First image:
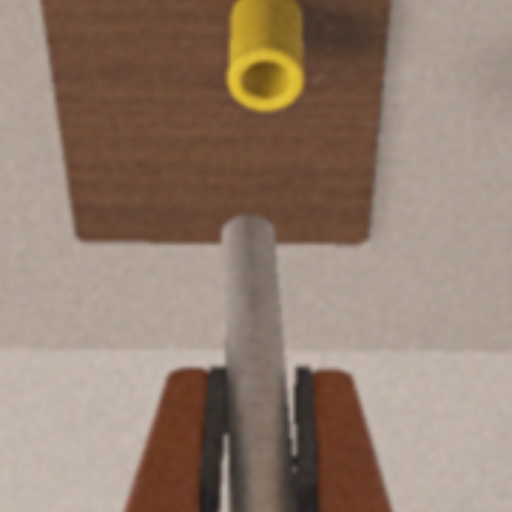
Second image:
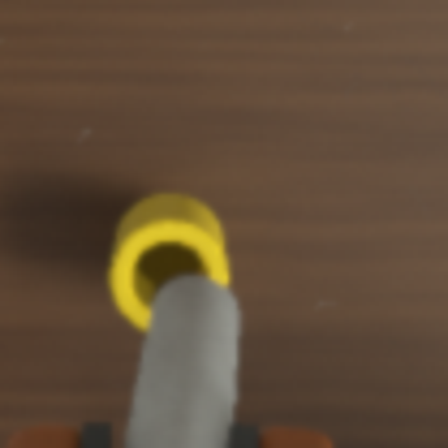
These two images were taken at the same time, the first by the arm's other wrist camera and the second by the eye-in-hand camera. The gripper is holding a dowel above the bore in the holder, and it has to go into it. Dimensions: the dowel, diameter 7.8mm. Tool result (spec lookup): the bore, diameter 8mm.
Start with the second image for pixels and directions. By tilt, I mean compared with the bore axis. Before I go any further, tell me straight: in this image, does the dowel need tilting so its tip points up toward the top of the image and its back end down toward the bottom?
No
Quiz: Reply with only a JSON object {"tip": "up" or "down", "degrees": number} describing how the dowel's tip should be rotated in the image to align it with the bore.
{"tip": "down", "degrees": 7}
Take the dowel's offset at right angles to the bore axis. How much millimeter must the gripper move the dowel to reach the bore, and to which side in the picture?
2 mm to the left
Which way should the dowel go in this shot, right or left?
It should go left.
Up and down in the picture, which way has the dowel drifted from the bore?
Up
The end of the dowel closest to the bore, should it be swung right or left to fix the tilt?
It should be swung left.
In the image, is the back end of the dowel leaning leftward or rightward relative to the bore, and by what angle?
Leftward, 3°
